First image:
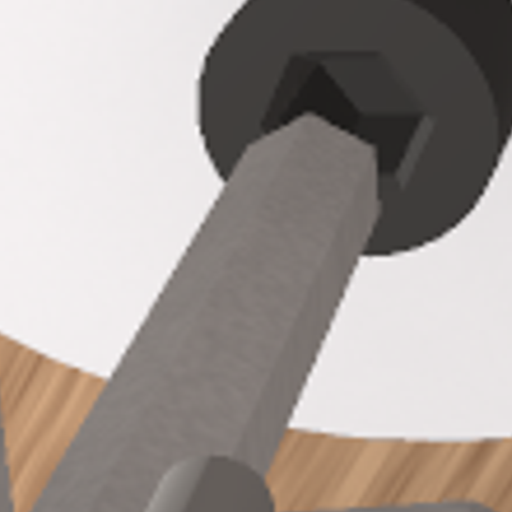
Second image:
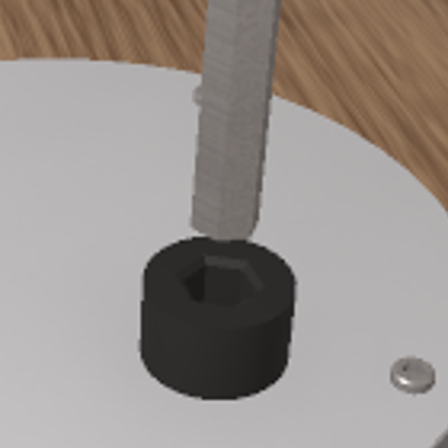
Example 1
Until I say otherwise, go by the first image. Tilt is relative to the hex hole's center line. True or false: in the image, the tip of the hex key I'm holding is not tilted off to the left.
False
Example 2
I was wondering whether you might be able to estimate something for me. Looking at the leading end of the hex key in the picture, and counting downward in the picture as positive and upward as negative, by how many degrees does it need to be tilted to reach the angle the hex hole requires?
-3°
